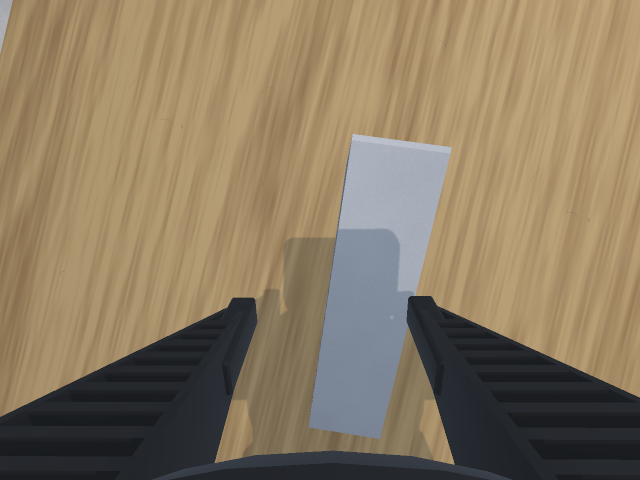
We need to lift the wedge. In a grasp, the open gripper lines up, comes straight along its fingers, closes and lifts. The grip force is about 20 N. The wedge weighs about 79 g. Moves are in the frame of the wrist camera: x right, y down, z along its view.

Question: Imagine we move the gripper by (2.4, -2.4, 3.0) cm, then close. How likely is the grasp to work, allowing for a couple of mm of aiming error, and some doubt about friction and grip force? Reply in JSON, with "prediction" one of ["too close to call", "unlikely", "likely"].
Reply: {"prediction": "too close to call"}

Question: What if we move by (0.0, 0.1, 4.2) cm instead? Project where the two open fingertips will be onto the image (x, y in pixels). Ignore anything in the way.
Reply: (275, 293) and (381, 292)

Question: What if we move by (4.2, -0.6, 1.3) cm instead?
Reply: (388, 284) and (523, 283)
